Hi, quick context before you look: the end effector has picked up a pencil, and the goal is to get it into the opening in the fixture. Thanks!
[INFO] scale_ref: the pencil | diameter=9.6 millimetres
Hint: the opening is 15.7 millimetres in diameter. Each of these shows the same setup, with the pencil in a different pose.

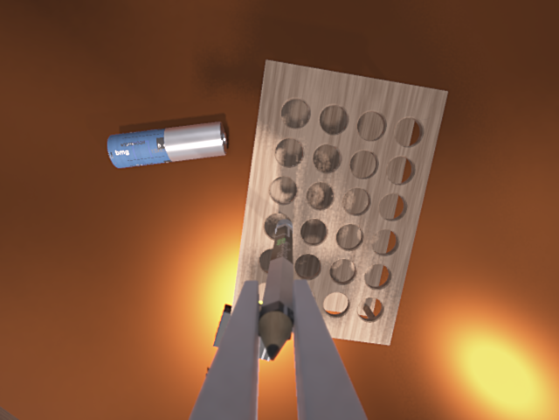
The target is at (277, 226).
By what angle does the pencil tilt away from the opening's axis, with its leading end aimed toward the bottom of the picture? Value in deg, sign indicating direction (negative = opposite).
0

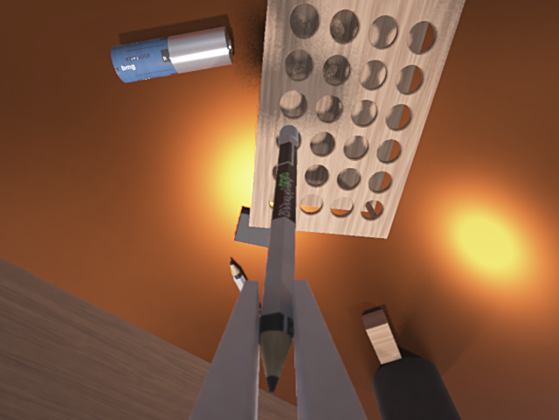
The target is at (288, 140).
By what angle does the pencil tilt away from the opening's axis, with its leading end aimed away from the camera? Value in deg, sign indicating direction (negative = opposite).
-7

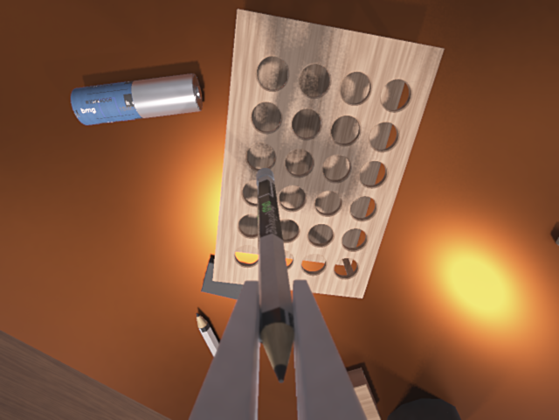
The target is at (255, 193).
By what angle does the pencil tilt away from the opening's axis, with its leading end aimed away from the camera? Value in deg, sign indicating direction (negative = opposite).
0

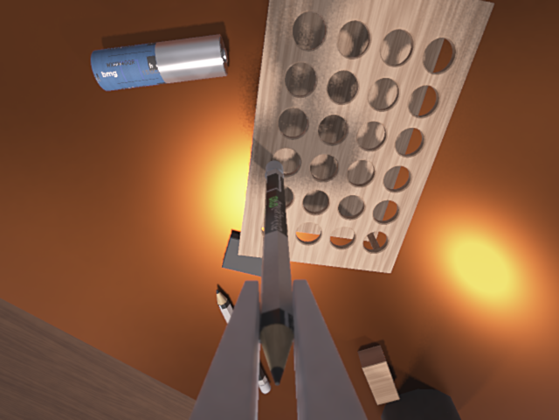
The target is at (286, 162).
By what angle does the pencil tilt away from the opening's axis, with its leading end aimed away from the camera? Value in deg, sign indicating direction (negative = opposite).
0

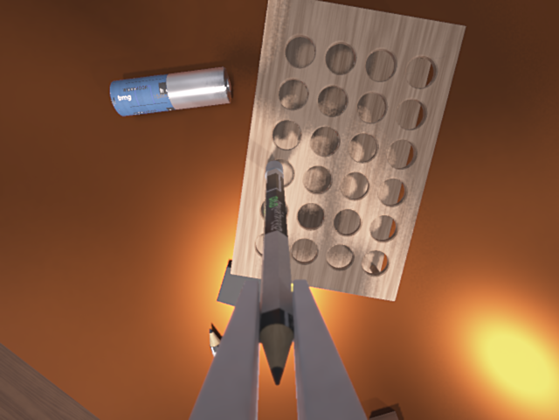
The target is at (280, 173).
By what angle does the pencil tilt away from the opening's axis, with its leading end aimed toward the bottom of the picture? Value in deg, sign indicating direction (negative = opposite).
-15
